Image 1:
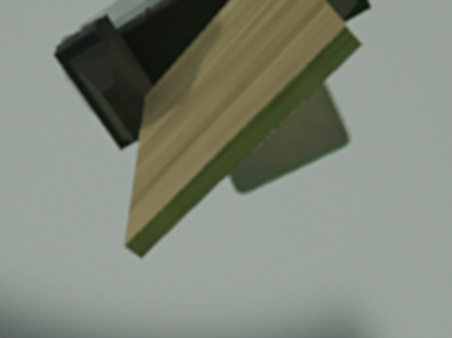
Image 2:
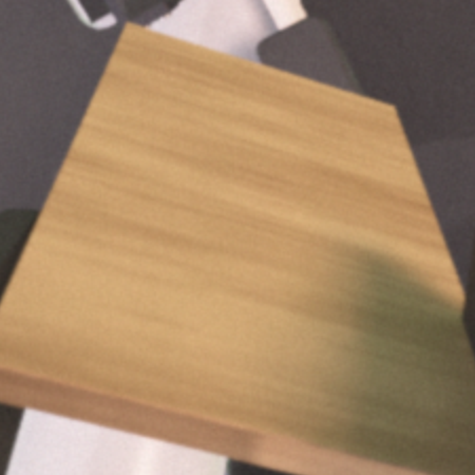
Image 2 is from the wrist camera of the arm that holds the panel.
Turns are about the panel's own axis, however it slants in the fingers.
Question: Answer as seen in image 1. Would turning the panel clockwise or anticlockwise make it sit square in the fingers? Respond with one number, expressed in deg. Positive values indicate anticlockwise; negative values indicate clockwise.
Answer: -18
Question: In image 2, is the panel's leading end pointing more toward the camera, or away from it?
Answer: away
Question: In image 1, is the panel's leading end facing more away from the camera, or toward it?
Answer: toward
